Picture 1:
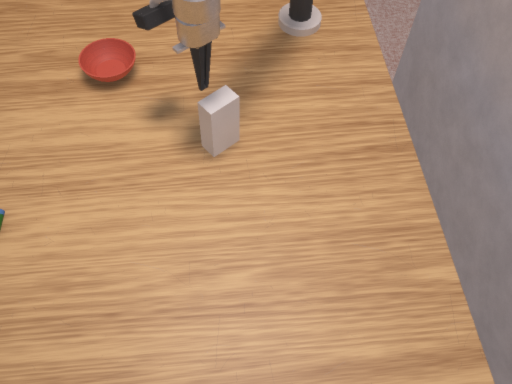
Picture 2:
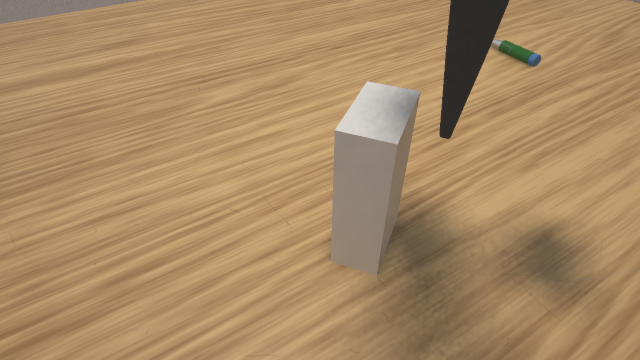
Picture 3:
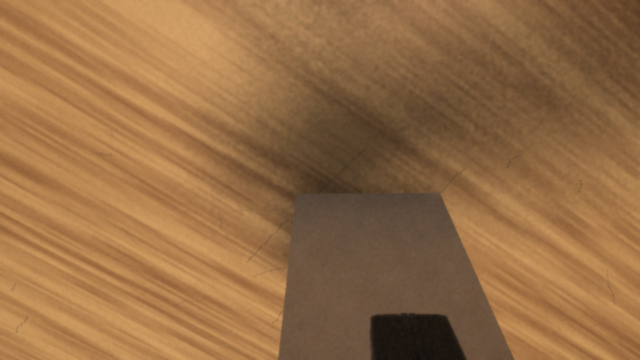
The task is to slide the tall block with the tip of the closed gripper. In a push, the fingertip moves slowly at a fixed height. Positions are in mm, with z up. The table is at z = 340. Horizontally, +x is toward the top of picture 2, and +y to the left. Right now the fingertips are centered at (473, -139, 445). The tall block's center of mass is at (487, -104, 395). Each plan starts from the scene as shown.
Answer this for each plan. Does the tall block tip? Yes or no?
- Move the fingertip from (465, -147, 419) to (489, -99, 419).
Yes
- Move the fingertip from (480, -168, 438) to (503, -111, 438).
Yes
